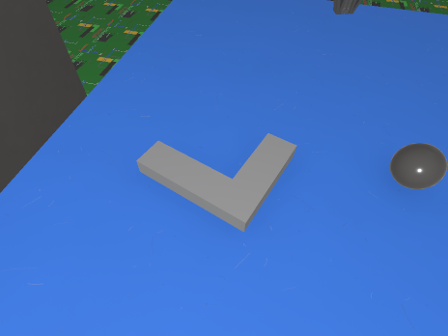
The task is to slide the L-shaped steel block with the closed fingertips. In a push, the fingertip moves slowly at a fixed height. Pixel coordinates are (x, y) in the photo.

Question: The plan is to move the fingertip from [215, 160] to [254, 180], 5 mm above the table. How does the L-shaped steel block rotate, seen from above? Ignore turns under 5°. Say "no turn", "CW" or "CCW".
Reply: CW
